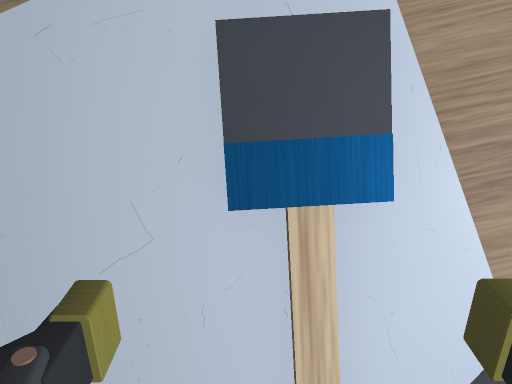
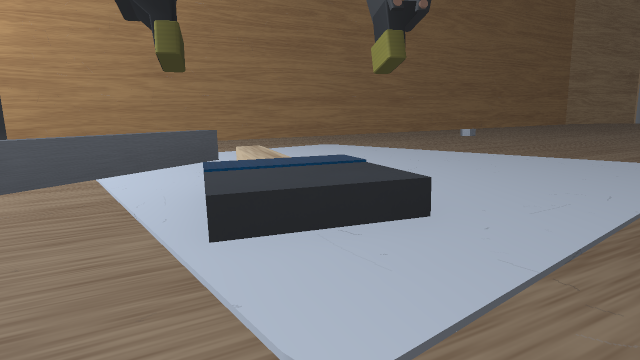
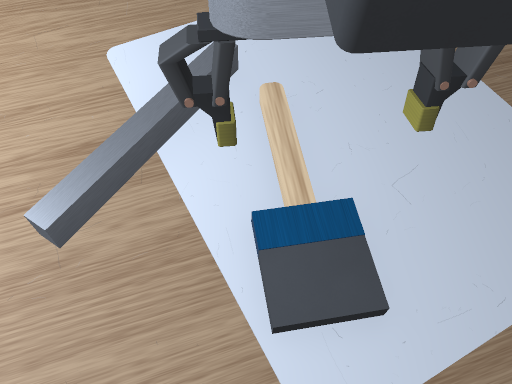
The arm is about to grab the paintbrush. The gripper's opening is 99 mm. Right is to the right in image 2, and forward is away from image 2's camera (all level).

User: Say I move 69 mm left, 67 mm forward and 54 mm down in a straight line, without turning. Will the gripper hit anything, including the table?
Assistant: Yes.
